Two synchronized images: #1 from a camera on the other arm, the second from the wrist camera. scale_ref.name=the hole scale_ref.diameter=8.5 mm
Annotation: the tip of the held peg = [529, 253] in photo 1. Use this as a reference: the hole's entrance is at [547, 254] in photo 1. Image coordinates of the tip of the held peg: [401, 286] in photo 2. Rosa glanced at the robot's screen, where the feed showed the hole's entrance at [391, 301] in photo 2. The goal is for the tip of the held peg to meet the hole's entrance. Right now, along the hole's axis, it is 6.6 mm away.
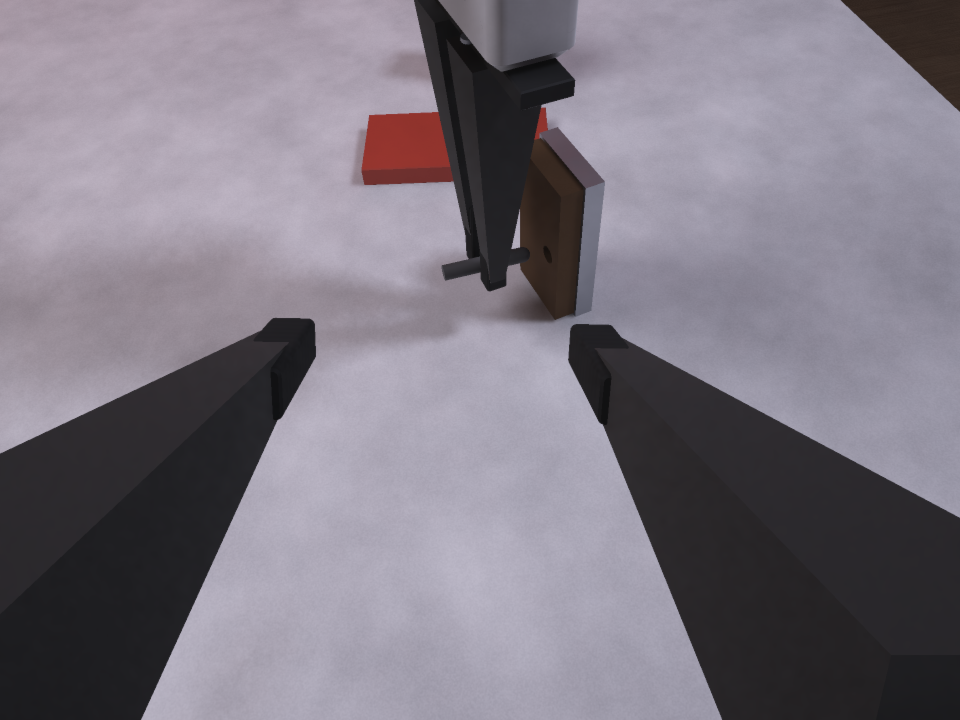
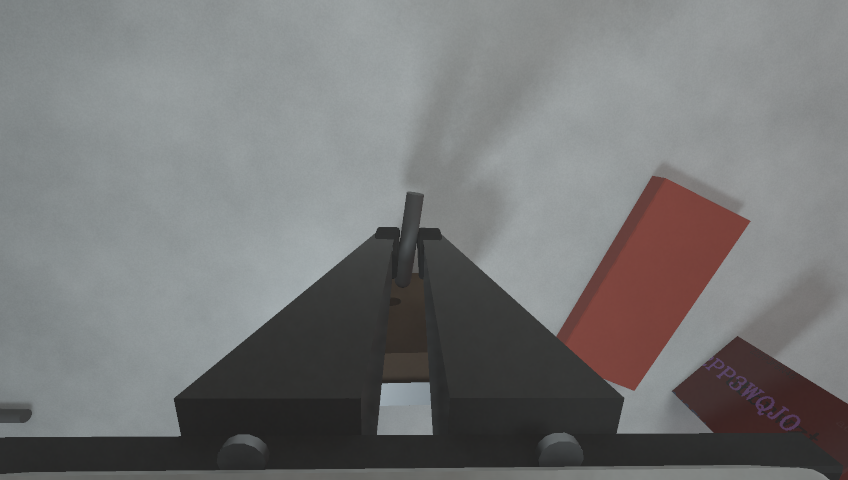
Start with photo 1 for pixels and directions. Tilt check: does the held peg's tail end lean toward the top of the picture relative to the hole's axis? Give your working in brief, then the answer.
Leading end at [529, 253]
30 mm back along its center line: [464, 268]
If it were straight, that would be at [467, 275]
The difference has a component of 8.0 px toward the top of the picture
At about 2.31 px/mm, that's 8.0 / 2.31 = 3.5 mm
Its tail end leans asin(3.5 / 30) = 7° that way, so its leading end points toward the bottom of the picture
=> Yes
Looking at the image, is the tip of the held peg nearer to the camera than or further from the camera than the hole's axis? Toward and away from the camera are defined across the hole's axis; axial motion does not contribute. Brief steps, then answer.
Photo 1: leading end at [529, 253], hole at [547, 254]
Photo 2: leading end at [401, 286], hole at [391, 301]
Let g be the gap along the axis, d the offset away from photo 1's camera, and s the offset downward in photo 1
s ≈ -3.4 mm
In photo 1 it looks 7.2 mm out along the axis: 0.94 g + 0.34 d = 7.2
In photo 2 it looks 4.4 mm across the axis (right is positive): 0.71 d - 0.71 s = 4.4
Solving: g = 6.6 mm, d = 2.8 mm
=> Further
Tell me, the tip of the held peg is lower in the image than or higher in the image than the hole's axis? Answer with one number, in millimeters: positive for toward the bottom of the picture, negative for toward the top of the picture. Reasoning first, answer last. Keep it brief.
Leading end at [529, 253], hole at [547, 254]
Gap along the axis ≈ 6.6 mm
Pushed straight in, it lands at [543, 248]
Its miss has a component of 7.7 px toward the top of the picture
Scale that way ≈ 2.27 px/mm
Offset = 7.7 / 2.27 = 3.4 mm
=> -3.4
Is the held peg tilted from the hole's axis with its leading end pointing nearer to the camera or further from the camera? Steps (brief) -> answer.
Leading end at [529, 253]
30 mm back along its center line: [464, 268]
If it were straight, that would be at [467, 275]
The difference has a component of 1.5 px further from the camera
At about 0.54 px/mm, that's 1.5 / 0.54 = 2.8 mm
Its tail end leans asin(2.8 / 30) = 5° that way, so its leading end points nearer to the camera
=> Nearer
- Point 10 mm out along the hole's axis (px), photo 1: [527, 262]
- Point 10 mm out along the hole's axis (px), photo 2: [390, 279]
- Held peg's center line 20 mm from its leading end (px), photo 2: [408, 241]
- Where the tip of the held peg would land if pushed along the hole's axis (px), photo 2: [401, 301]
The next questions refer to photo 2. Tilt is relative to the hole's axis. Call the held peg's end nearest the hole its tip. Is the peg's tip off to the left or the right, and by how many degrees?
The left, 8°
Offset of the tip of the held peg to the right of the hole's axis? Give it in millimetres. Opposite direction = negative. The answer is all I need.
+4.4
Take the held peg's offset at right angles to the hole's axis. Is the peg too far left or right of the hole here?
right
